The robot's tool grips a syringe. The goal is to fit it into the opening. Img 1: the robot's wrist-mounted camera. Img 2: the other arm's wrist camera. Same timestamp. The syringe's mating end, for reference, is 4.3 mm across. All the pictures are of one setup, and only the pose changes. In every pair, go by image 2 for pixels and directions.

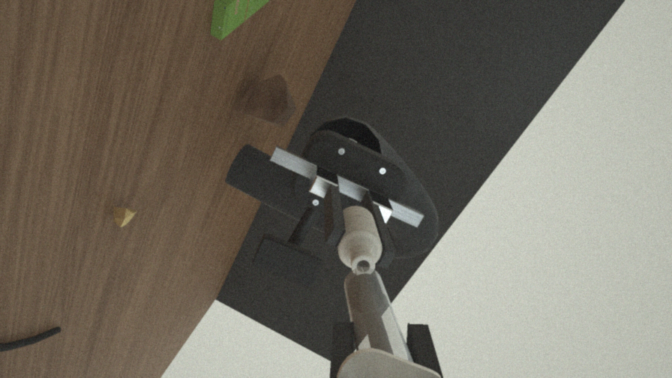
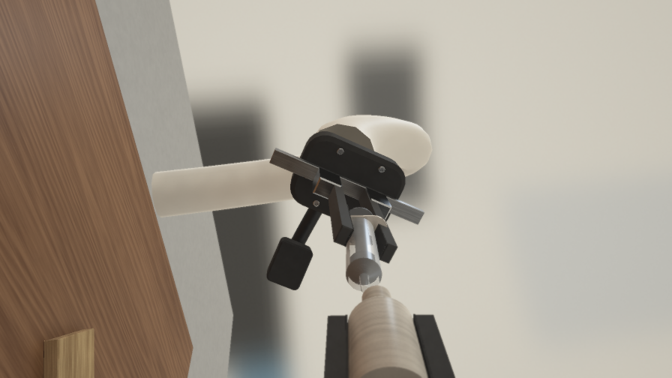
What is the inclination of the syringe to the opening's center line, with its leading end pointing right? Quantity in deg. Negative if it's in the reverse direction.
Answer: 0

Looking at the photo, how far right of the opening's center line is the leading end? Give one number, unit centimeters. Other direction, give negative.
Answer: -0.41

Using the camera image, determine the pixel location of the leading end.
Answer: (365, 289)

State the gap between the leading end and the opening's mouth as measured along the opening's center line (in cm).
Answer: 0.82 cm

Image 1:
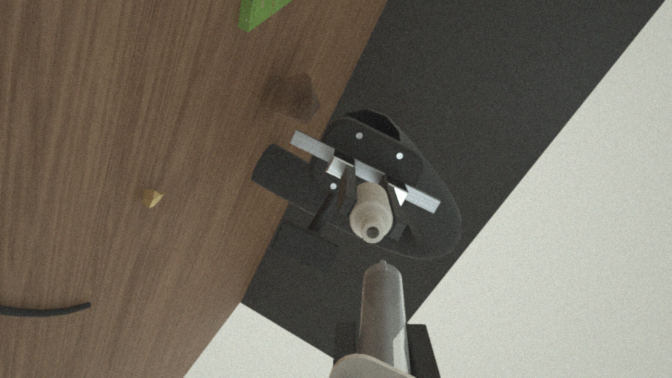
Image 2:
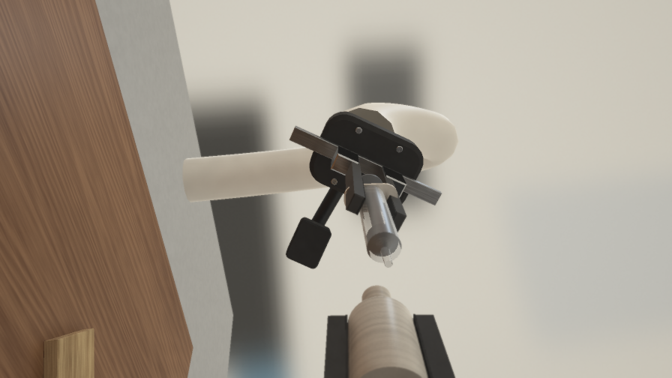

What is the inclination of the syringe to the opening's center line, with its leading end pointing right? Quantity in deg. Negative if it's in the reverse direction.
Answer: 2

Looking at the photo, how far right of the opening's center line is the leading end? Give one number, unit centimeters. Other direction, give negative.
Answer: 0.72

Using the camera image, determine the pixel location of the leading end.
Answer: (388, 264)

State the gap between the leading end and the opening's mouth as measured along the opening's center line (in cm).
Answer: 1.79 cm

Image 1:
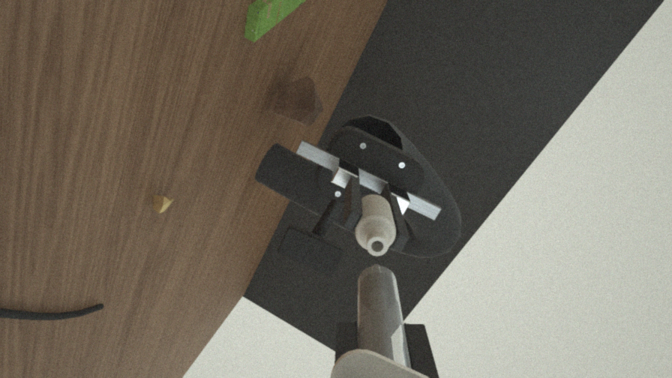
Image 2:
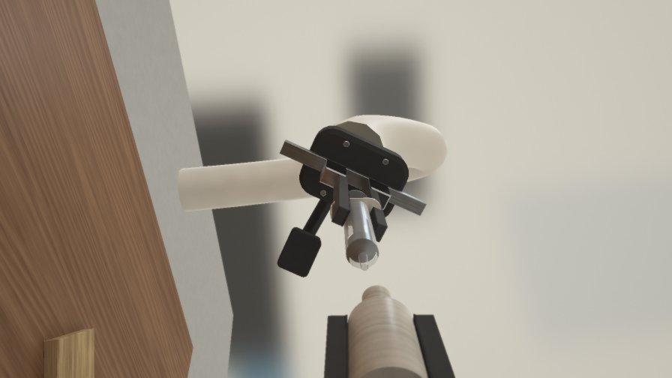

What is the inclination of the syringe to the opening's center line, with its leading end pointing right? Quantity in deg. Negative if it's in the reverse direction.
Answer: 2

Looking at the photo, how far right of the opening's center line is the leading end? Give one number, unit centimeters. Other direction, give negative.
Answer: -0.34

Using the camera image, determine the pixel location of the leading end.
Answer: (364, 267)

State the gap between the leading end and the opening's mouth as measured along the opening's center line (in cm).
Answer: 2.69 cm

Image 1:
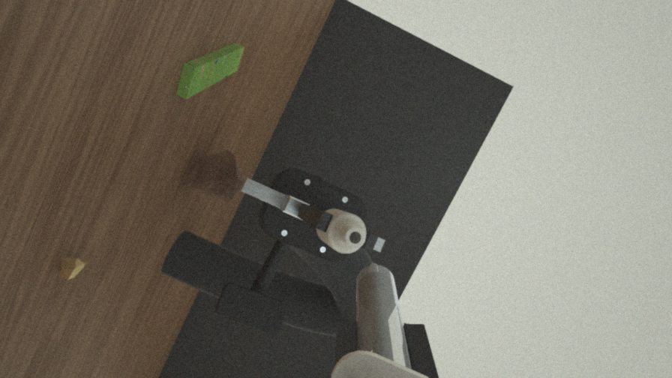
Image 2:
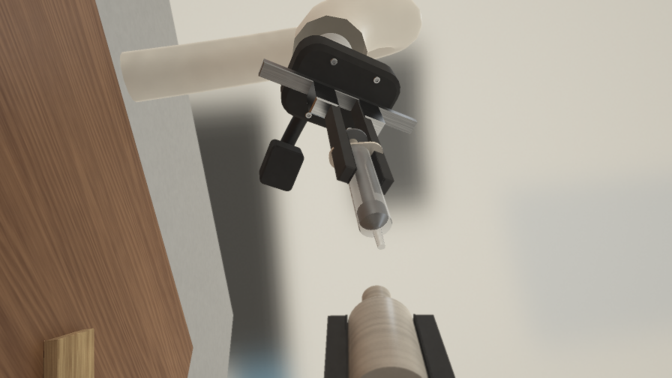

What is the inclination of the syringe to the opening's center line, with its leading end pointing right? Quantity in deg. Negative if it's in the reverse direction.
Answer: 4

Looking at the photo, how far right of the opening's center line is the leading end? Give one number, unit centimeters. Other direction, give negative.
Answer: 0.55

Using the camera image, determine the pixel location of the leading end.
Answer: (381, 247)

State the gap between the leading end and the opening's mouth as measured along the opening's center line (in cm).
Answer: 2.80 cm

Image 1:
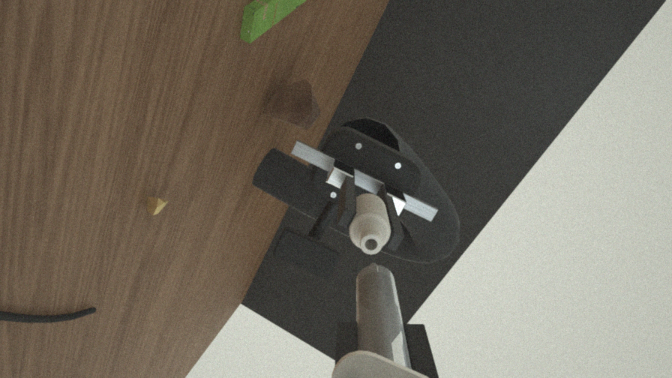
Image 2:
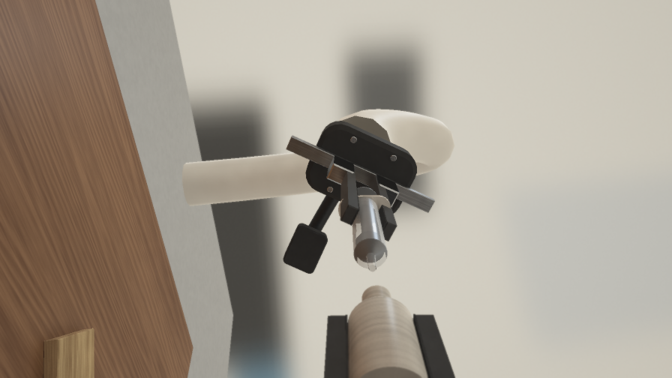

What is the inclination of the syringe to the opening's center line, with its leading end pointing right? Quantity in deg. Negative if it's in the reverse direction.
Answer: 0

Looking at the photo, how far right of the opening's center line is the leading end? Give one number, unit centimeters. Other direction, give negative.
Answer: 0.00

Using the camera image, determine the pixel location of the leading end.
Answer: (372, 268)

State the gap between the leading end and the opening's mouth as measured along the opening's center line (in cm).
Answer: 2.34 cm

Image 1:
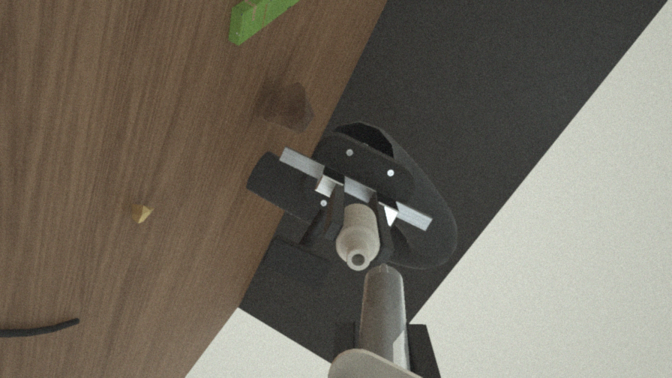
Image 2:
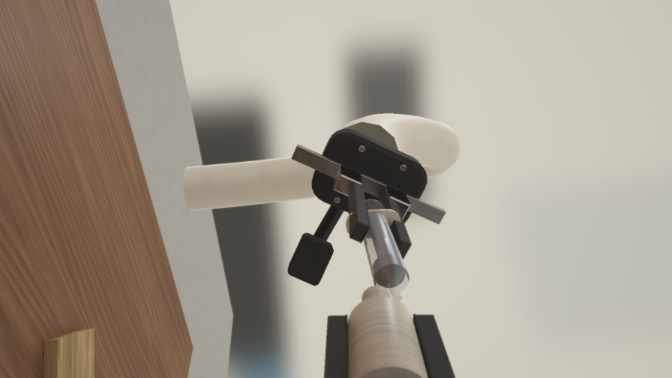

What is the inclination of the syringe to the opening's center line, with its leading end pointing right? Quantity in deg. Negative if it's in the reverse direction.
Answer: 4

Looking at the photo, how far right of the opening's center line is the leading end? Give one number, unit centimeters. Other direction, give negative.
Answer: 0.83

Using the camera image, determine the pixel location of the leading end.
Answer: (397, 298)

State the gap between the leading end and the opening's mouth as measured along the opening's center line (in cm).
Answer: 0.96 cm
